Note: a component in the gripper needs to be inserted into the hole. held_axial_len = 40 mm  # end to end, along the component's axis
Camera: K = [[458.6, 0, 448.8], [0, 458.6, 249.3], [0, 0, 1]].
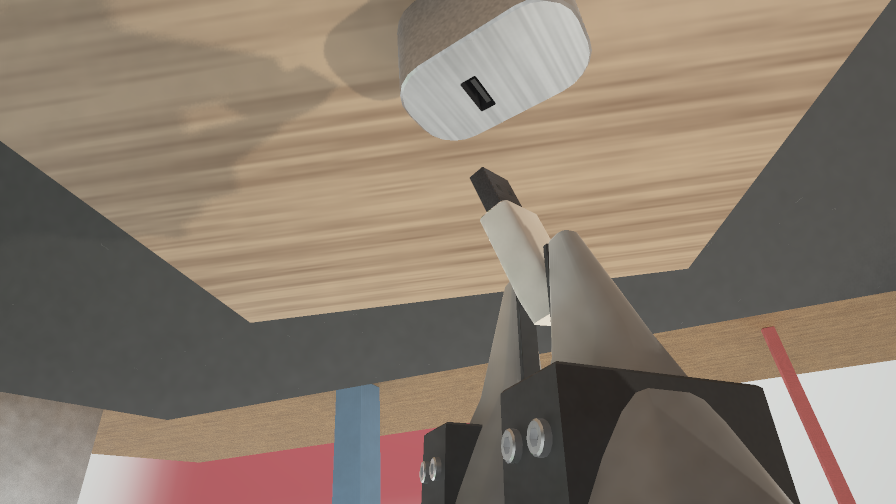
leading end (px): (488, 178)
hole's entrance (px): (478, 94)
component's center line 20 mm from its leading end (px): (522, 243)
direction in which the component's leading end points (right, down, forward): [-0.36, -0.82, 0.45]
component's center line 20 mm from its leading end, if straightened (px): (499, 246)
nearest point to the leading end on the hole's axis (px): (492, 175)
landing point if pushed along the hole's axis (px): (475, 97)

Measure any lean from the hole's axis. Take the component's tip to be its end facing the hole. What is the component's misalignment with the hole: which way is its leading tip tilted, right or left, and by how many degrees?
Left, 16 degrees

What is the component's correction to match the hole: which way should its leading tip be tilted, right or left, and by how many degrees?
Right, 16 degrees

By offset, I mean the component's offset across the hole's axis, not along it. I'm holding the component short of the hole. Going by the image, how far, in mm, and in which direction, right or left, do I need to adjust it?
1.0 mm, right

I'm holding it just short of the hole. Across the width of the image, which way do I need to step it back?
To the right.

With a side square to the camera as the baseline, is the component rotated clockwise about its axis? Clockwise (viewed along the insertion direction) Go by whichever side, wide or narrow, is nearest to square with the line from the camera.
no

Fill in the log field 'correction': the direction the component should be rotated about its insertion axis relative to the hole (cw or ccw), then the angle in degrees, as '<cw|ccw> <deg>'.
cw 8

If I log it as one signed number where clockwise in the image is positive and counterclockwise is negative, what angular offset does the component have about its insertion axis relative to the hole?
-8°

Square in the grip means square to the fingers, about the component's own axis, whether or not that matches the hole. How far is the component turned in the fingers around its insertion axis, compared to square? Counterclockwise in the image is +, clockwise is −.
-32°

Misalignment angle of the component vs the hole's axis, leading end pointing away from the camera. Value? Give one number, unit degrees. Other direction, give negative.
-4

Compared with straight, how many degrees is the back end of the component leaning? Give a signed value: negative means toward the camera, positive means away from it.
+4°

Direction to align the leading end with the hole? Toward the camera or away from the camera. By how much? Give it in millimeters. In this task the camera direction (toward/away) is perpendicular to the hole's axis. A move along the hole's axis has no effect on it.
1.1 mm toward

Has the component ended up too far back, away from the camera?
Yes
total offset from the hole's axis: 1.4 mm
